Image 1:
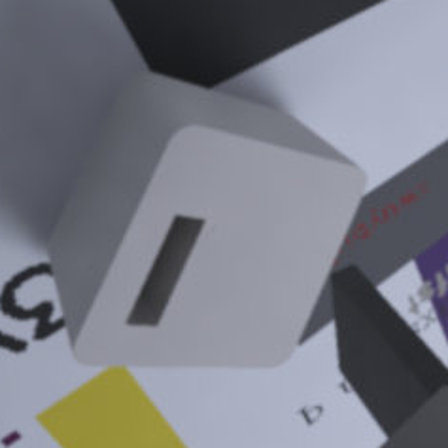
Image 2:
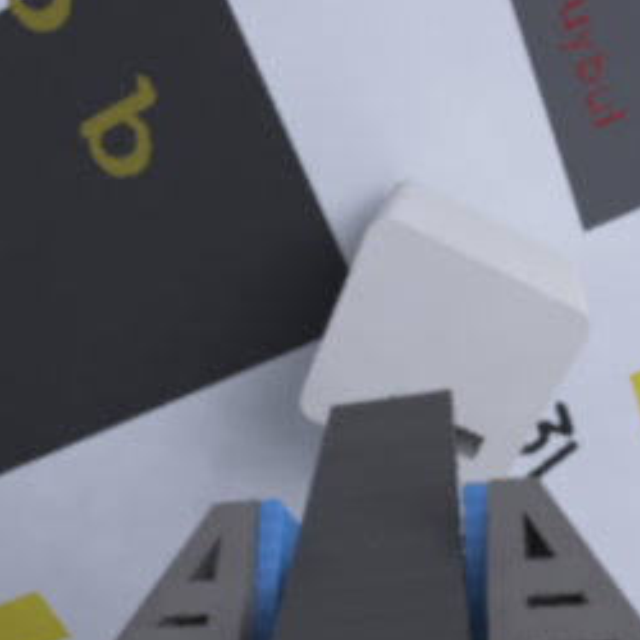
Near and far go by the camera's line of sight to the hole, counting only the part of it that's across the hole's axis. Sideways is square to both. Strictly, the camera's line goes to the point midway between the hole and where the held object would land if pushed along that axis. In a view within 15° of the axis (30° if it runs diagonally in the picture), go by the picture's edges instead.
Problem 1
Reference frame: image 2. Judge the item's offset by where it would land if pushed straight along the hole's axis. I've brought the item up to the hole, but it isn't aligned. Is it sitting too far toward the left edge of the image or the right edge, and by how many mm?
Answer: The left edge, 7 mm
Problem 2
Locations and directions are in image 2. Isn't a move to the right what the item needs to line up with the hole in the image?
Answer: Yes
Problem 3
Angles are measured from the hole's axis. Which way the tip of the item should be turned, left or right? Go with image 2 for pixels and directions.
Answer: It should be turned to the right.
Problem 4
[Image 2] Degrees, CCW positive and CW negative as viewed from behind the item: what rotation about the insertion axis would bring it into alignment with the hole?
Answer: -33°
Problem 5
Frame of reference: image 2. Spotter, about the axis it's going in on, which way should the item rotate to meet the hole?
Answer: Clockwise
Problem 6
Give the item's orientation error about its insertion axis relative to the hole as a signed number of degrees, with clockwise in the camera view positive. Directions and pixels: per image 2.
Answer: -33°
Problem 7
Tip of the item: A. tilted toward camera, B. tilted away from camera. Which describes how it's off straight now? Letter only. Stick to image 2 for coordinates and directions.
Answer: B
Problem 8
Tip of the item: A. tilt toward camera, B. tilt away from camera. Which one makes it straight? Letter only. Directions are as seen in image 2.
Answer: A
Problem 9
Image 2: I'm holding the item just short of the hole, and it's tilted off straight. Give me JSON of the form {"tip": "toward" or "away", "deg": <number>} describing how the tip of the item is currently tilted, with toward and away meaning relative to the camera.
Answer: {"tip": "away", "deg": 2}
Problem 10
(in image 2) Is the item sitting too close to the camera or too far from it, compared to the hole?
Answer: Too close
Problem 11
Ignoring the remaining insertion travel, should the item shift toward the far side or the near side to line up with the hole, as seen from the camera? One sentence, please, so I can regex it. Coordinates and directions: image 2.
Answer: It should shift toward the far side.
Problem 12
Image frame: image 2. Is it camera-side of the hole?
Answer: Yes.
